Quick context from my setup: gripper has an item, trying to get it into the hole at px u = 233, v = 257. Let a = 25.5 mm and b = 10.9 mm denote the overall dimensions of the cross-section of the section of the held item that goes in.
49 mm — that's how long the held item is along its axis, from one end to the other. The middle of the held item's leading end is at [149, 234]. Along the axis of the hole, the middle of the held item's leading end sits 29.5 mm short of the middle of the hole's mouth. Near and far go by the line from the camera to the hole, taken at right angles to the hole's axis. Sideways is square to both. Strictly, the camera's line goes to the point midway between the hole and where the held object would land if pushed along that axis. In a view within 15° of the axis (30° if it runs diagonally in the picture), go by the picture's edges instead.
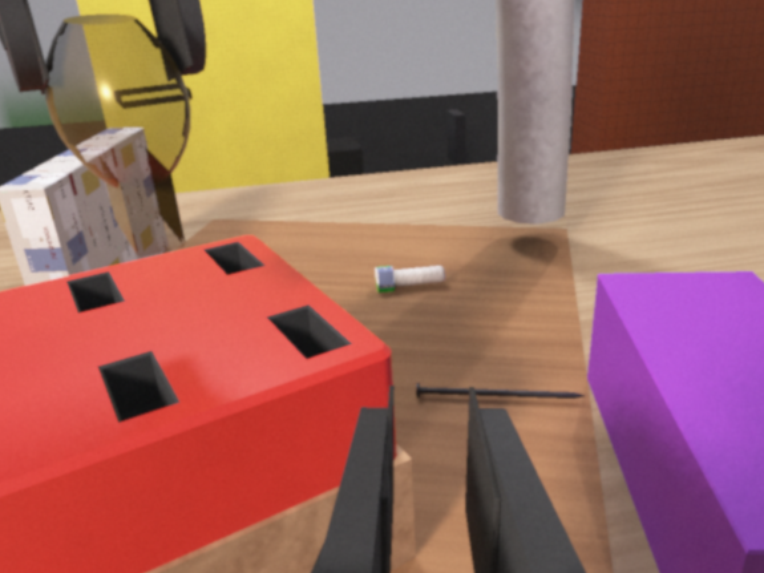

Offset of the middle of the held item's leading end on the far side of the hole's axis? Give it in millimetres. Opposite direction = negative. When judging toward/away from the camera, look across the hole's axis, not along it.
-51
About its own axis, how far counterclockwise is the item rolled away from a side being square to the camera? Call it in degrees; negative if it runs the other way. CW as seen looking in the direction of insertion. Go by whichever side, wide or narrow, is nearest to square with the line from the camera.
8
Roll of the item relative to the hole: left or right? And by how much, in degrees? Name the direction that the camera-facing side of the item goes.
0 degrees
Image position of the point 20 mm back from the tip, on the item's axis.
[131, 154]
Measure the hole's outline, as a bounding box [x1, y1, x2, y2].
[204, 241, 263, 274]
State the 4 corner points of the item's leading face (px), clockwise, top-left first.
[117, 223], [159, 215], [184, 246], [138, 257]
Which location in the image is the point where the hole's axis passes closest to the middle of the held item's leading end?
[218, 172]
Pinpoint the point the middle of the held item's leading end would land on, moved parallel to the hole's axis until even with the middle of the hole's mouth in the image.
[173, 339]
